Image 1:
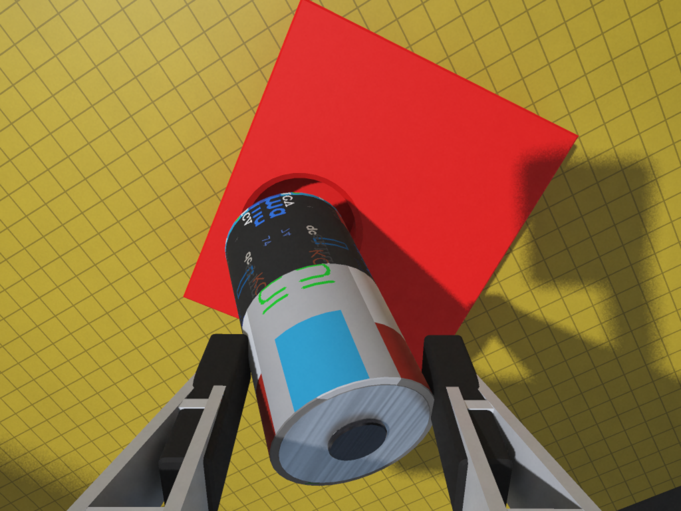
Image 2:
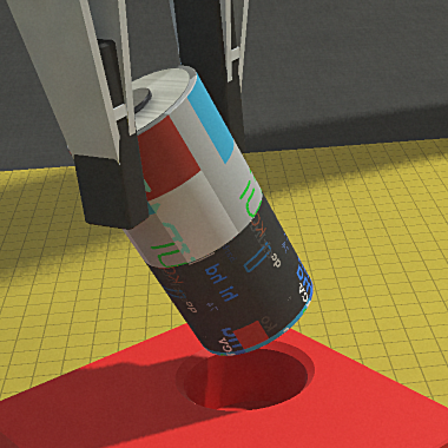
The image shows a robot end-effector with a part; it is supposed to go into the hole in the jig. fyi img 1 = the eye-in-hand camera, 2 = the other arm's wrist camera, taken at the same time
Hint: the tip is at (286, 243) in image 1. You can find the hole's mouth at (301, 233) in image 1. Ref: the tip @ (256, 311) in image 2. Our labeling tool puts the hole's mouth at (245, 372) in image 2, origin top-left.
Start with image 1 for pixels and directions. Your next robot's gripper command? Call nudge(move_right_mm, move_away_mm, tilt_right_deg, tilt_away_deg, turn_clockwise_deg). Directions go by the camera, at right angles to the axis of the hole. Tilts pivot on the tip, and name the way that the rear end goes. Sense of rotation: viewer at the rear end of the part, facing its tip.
nudge(3.4, 2.9, -20, -13, 0)
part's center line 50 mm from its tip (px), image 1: (339, 390)
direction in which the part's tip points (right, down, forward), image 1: [-0.29, -0.61, 0.74]
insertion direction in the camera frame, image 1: [0.00, -0.38, 0.93]
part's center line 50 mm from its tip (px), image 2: (155, 149)
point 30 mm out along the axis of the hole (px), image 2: (234, 270)
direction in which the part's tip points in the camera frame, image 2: [0.40, 0.66, 0.64]
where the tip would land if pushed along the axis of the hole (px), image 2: (261, 370)
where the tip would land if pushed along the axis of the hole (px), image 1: (291, 222)
